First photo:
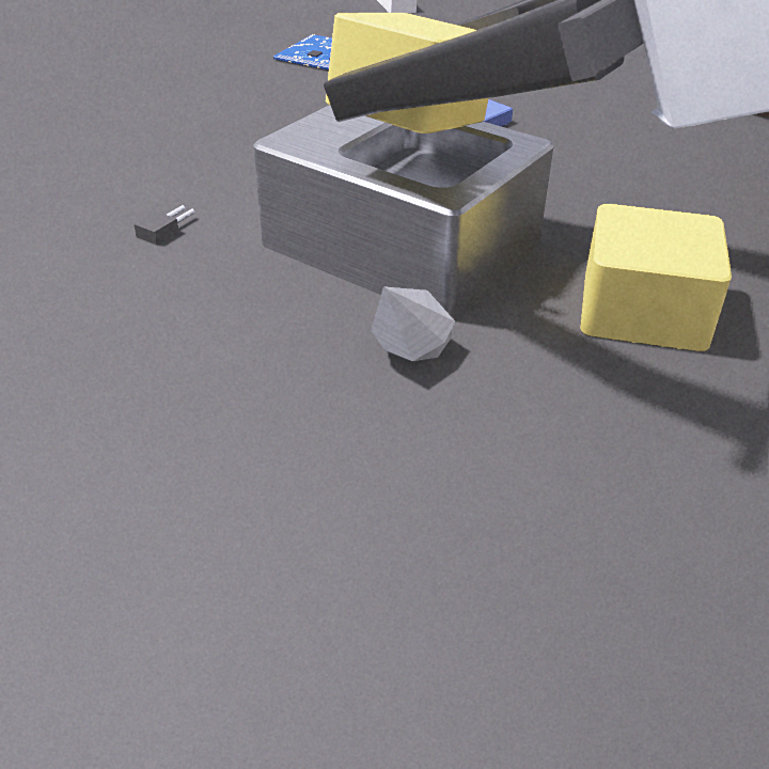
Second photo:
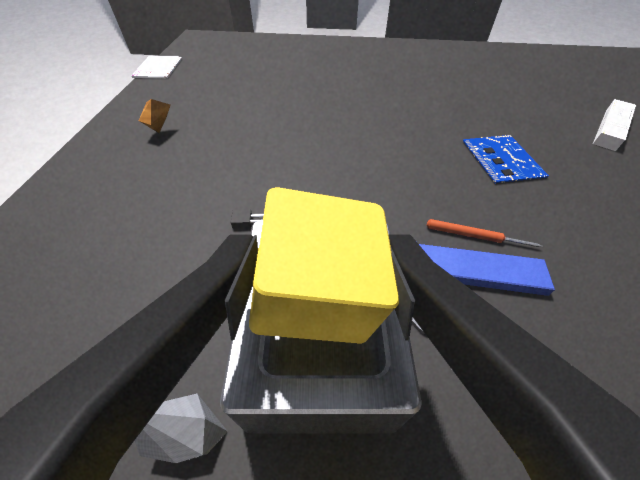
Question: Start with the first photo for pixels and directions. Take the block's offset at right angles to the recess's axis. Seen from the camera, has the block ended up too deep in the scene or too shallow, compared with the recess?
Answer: Too shallow

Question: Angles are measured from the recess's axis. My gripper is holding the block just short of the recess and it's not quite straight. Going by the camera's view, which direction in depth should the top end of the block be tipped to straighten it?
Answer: Toward the camera

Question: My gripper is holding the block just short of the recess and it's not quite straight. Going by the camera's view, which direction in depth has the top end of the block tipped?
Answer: Away from the camera

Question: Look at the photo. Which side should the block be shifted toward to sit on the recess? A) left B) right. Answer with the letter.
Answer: B

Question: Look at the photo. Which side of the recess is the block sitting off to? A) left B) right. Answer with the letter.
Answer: A

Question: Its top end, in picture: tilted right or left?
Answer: right

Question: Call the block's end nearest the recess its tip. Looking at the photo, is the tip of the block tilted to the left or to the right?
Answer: To the left.
